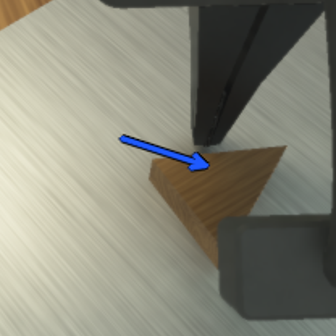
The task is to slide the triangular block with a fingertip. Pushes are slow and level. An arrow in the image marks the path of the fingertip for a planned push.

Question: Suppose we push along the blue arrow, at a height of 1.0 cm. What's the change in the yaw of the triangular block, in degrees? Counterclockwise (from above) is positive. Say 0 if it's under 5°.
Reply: 0
